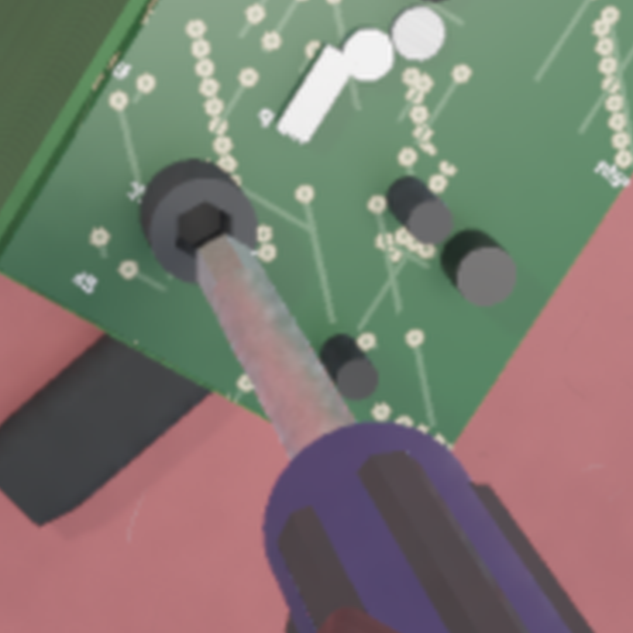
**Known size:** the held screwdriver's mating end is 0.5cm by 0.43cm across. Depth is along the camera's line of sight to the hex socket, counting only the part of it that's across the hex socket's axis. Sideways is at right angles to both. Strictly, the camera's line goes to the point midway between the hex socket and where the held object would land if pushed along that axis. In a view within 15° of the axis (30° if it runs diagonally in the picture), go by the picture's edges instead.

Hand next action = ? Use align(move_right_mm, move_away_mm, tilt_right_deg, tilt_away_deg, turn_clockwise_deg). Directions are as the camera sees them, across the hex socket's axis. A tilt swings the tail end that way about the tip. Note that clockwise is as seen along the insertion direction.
align(-0.1, 0.1, 0, 0, 0)
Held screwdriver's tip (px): [223, 262]
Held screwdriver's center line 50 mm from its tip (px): [347, 483]
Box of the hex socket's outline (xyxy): [176, 202, 232, 261]
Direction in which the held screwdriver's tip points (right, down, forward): [-0.18, -0.31, 0.93]
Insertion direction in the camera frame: [-0.18, -0.31, 0.93]
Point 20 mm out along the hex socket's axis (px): [244, 300]
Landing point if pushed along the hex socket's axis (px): [204, 230]
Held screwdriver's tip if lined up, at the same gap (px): [222, 264]
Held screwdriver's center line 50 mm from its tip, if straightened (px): [351, 483]
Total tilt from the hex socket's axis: 0 degrees
